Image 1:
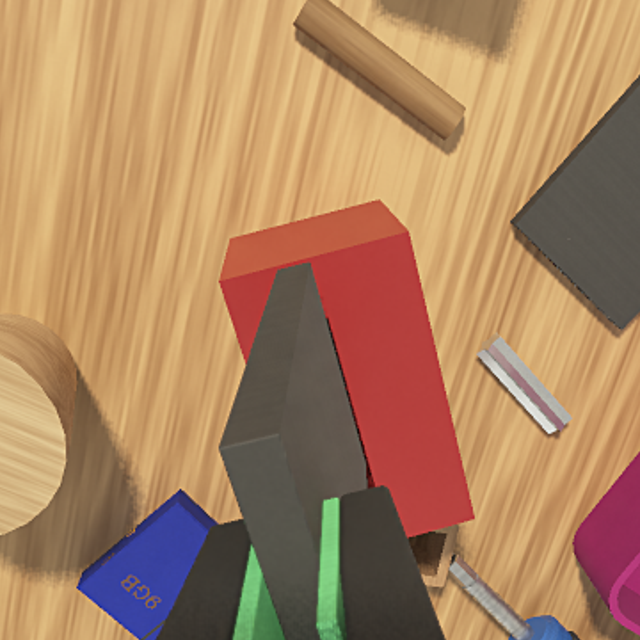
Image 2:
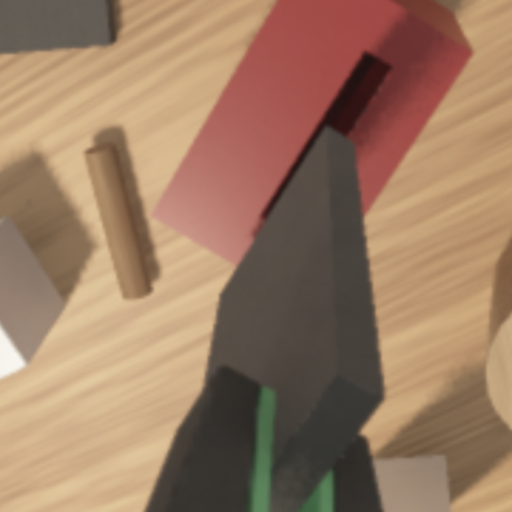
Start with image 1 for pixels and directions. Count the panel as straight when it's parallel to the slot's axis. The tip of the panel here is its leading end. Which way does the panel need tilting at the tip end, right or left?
Left

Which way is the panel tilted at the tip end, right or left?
Right

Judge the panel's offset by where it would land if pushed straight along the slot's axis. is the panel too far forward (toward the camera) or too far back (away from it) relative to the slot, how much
too far forward, 15.3 mm

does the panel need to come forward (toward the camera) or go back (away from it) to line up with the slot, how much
back, 15.3 mm

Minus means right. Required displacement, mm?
-1.5 mm
